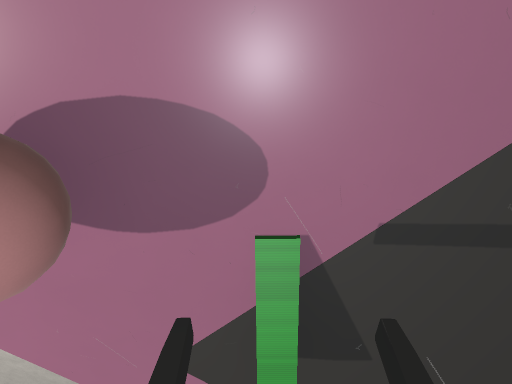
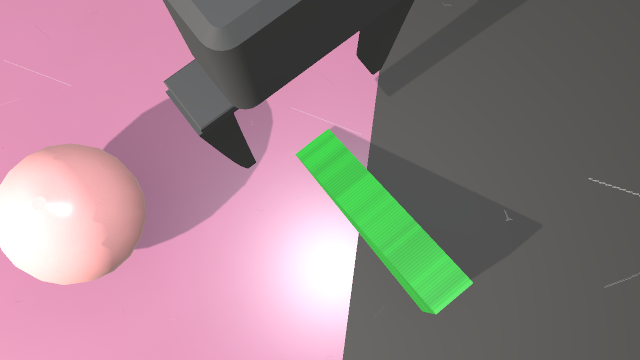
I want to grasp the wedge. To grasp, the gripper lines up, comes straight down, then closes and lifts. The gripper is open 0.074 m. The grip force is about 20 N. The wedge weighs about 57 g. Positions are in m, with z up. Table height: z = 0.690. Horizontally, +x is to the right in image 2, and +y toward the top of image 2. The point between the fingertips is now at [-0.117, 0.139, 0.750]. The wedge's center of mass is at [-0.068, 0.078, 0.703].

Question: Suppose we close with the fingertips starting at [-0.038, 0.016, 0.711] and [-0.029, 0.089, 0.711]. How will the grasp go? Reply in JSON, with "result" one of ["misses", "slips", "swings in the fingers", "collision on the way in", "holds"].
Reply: {"result": "slips"}
